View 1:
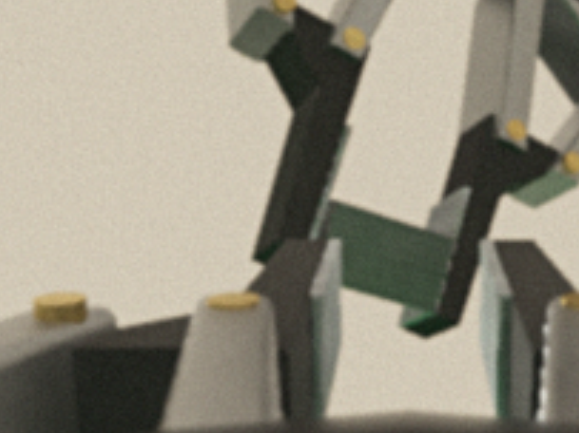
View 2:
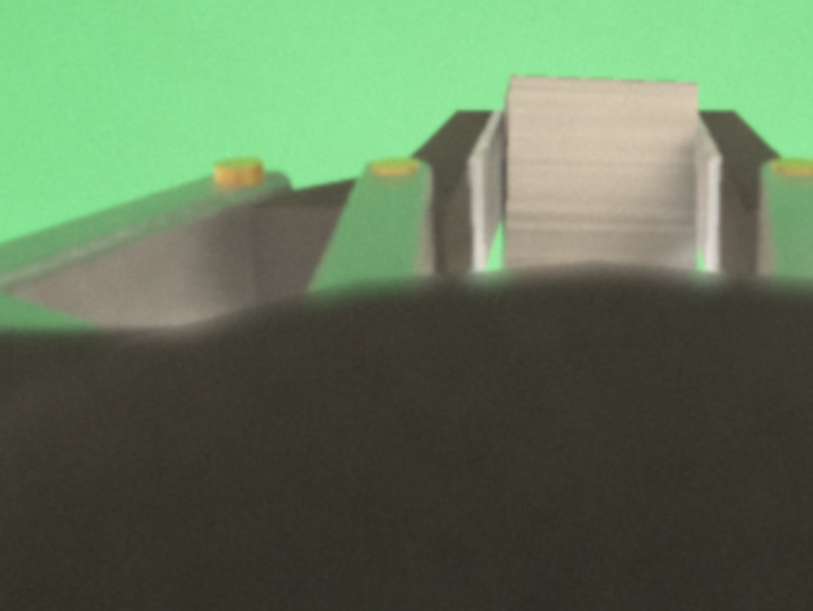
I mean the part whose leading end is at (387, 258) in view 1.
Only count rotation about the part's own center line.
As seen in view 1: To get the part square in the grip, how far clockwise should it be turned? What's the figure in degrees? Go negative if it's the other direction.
+8.1

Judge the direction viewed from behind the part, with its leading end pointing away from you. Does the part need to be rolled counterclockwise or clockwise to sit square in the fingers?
Counterclockwise

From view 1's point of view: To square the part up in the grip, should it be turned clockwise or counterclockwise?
Clockwise

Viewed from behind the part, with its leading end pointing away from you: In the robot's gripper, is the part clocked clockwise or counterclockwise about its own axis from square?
Clockwise
